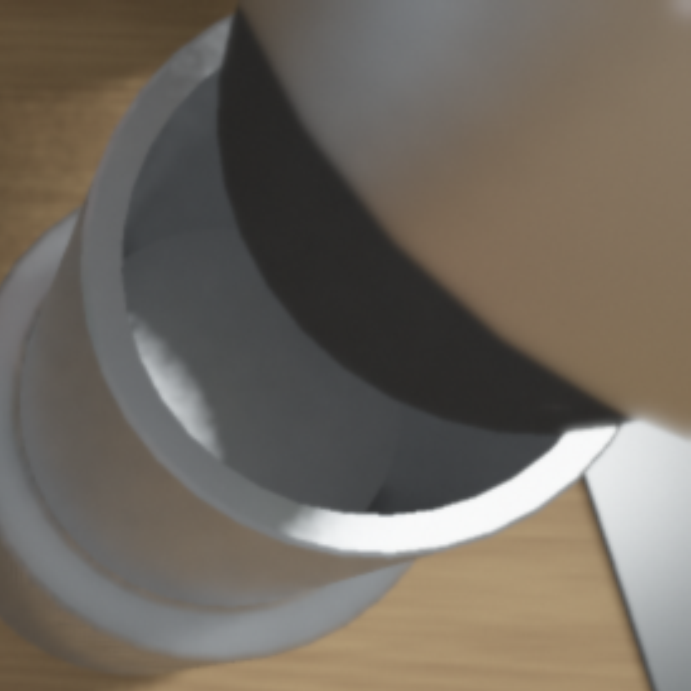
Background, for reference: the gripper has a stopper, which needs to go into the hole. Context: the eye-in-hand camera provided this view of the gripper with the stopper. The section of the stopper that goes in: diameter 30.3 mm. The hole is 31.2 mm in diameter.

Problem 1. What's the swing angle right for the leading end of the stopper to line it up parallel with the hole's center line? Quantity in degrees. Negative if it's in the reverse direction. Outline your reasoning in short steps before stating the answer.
Leading end at (534, 120)
10 mm back along its center line: (643, 21)
If it were straight, that would be at (643, 21)
The difference has a component of 0.0 px right
At about 26.23 px/mm, that's 0.0 / 26.23 = 0.0 mm
Its rear end leans asin(0.0 / 10) = 0° that way
Answer: 0
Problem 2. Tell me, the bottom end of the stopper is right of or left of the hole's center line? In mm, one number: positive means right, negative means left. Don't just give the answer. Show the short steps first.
Leading end at (534, 120), hole at (375, 264)
Gap along the axis ≈ 26.3 mm
Pushed straight in, it lands at (356, 282)
Its miss has a component of 19.6 px left
Scale that way ≈ 16.33 px/mm
Offset = 19.6 / 16.33 = 1.2 mm
Answer: -1.2
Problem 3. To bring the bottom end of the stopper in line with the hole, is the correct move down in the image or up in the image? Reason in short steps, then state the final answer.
Leading end at (534, 120), hole at (375, 264)
Gap along the axis ≈ 26.3 mm
Pushed straight in, it lands at (356, 282)
Its miss has a component of 18.4 px down in the image
Scale that way ≈ 16.05 px/mm
Offset = 18.4 / 16.05 = 1.1 mm
Answer: Up
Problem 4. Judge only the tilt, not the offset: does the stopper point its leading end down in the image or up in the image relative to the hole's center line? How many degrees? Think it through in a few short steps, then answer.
Leading end at (534, 120)
10 mm back along its center line: (643, 21)
If it were straight, that would be at (643, 21)
The difference has a component of 0.0 px up in the image
At about 25.51 px/mm, that's 0.0 / 25.51 = 0.0 mm
Its rear end leans asin(0.0 / 10) = 0° that way
Answer: 0 degrees
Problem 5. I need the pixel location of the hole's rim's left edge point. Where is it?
(121, 264)
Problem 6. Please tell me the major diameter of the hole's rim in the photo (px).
510
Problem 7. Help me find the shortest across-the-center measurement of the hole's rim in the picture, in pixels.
493
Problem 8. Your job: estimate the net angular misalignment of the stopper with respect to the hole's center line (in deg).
0
